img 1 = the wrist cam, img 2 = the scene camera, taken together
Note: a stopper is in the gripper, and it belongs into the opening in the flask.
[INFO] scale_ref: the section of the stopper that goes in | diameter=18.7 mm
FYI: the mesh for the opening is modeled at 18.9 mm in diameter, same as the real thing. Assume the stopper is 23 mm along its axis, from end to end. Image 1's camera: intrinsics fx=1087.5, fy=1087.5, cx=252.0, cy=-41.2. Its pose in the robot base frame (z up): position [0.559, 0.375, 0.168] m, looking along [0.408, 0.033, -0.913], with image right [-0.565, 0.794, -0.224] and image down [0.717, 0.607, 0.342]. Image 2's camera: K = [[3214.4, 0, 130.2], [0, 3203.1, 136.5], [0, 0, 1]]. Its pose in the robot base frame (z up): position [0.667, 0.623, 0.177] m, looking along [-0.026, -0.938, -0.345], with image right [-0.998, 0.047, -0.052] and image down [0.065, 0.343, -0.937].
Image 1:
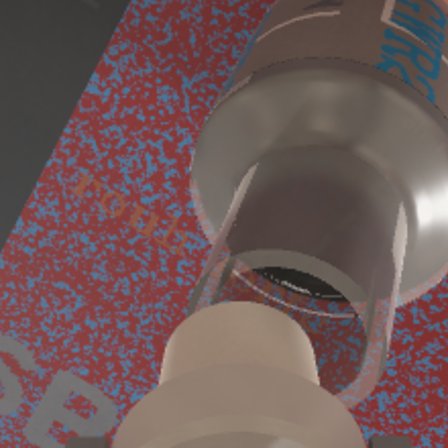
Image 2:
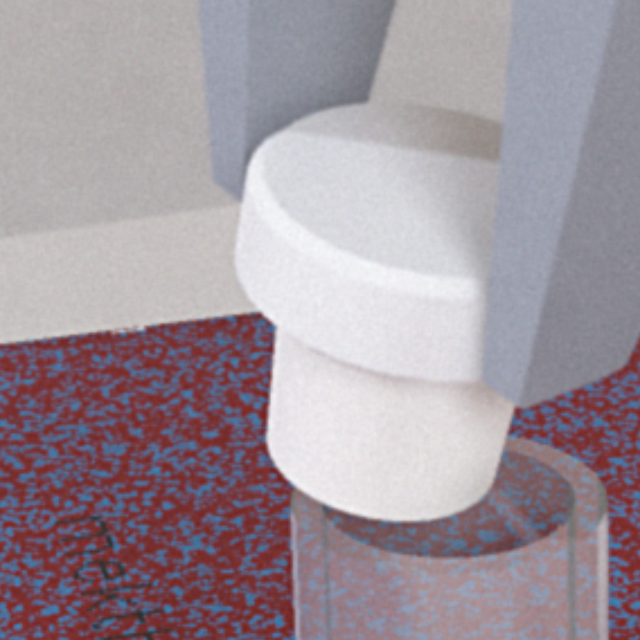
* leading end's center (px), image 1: (239, 364)
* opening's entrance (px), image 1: (285, 336)
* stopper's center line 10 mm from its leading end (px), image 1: (238, 429)
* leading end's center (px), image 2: (381, 450)
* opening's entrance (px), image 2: (448, 498)
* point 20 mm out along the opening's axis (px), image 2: (443, 252)
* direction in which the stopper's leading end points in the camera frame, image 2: [-0.11, 0.86, 0.50]
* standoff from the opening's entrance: 3.1 mm
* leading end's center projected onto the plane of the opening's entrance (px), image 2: (382, 488)
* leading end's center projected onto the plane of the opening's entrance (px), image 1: (245, 346)

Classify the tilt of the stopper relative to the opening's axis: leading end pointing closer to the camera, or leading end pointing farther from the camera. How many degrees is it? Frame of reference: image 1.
farther, 5°

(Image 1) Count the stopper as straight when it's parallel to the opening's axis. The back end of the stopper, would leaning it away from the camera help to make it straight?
Yes

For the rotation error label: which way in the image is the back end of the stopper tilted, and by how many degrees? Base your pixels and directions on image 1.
Right, 13°

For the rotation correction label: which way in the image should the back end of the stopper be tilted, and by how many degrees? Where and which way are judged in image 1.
Left, 13°

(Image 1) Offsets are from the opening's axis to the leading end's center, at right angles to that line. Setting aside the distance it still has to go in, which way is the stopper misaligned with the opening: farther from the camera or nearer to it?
Farther

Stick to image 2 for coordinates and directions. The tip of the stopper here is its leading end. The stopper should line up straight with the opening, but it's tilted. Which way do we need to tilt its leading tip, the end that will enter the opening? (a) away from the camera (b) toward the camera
b

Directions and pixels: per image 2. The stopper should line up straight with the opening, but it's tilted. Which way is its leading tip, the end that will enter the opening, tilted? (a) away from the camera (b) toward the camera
a

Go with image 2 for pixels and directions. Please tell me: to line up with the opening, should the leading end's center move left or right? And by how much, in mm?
right, 4.9 mm

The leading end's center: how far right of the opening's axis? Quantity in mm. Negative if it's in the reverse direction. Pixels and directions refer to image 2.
-4.9
